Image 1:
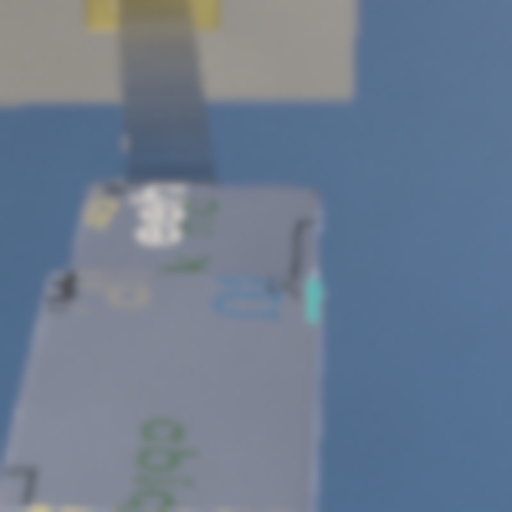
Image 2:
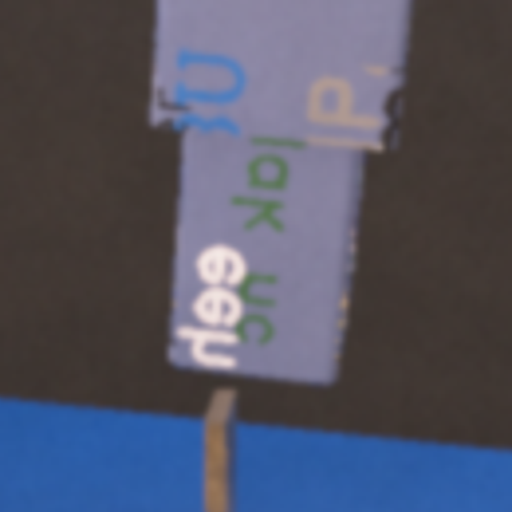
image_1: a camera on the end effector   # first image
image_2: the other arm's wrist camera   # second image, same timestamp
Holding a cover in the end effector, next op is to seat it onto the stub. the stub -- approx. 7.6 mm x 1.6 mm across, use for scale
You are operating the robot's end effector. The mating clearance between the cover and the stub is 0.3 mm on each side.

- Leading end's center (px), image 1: (202, 254)
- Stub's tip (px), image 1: (171, 190)
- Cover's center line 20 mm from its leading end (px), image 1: (185, 379)
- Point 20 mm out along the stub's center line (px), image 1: (181, 286)
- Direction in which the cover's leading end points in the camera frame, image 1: [0.10, -0.56, 0.82]
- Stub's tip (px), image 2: (220, 406)
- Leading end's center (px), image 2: (263, 325)
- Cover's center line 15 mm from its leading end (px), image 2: (278, 153)
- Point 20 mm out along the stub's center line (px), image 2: (219, 168)
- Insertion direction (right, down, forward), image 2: [0.03, 0.95, 0.31]
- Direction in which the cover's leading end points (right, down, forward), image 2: [-0.04, 0.90, 0.43]
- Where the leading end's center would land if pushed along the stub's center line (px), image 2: (263, 397)
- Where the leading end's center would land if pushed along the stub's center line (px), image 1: (199, 225)
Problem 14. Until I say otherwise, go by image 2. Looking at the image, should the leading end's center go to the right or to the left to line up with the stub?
Left
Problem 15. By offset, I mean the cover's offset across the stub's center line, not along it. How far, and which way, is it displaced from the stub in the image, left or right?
3 mm right
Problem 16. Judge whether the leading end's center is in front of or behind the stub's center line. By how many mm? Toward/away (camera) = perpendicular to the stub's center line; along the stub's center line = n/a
2 mm behind
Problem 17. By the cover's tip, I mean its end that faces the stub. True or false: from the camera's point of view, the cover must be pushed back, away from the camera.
False
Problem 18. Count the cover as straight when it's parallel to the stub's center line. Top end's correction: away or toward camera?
away
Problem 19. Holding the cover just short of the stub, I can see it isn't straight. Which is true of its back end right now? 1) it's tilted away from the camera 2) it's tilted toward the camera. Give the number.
2
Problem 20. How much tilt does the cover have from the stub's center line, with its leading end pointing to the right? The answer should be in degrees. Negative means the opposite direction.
-4
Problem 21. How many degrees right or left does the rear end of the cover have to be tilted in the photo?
4° left.
